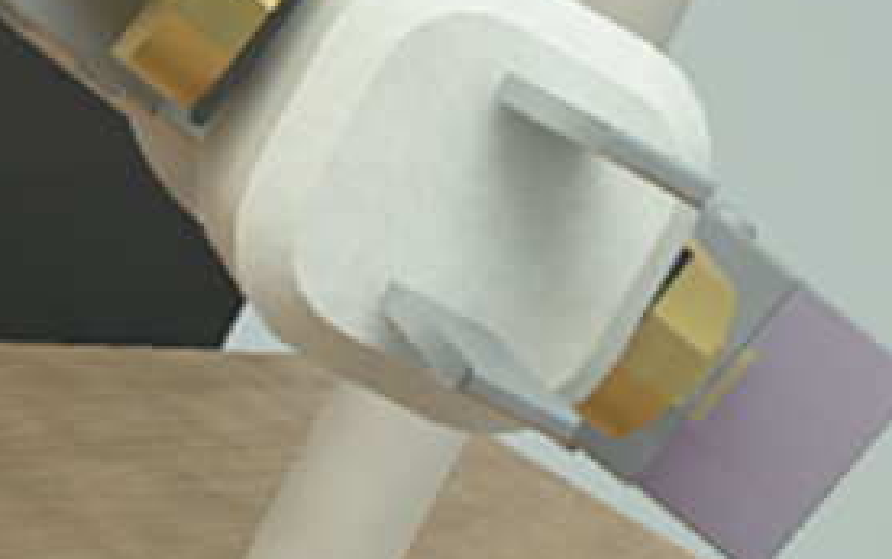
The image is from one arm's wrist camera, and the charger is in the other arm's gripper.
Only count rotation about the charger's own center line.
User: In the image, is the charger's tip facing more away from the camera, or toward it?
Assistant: toward

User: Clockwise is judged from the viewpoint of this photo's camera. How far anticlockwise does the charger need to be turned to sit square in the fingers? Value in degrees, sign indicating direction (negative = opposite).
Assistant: -10

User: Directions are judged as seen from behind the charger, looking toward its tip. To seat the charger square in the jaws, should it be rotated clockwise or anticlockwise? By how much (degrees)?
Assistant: 10° anticlockwise
